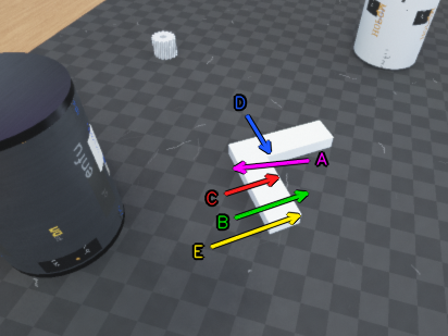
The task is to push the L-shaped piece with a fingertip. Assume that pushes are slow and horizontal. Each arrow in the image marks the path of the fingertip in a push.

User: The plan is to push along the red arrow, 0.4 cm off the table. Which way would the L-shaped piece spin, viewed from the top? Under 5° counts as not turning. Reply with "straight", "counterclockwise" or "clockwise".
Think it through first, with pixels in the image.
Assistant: The push goes from [226, 193] to [276, 177].
In the image, it goes mostly right.
The center of mass is at [276, 163].
The push's line passes below the center of mass.
Pushing right, below the center of mass, turns it counterclockwise.
Answer: counterclockwise
